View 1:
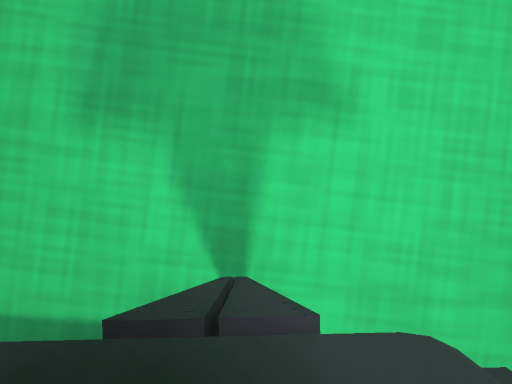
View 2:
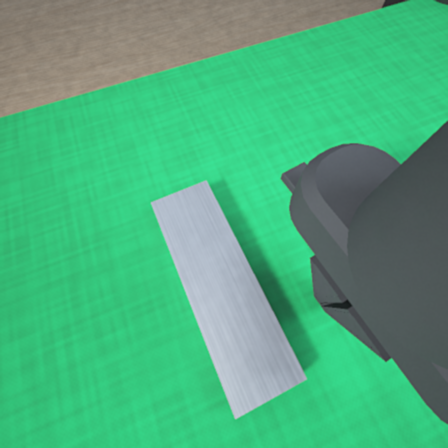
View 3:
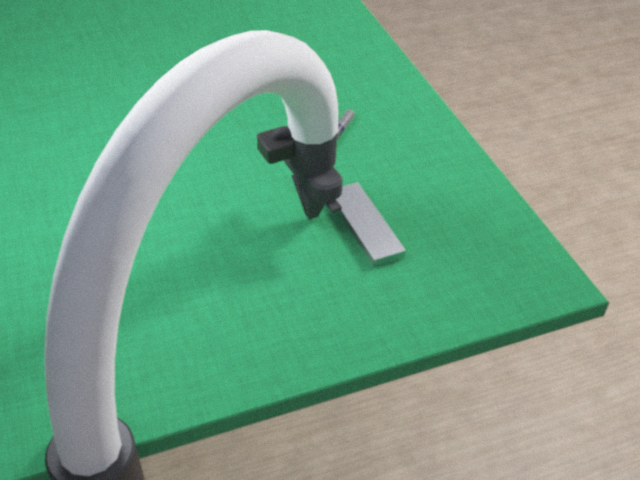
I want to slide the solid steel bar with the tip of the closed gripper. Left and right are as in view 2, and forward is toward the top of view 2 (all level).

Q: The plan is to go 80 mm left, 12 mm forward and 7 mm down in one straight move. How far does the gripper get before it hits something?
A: About 34 mm
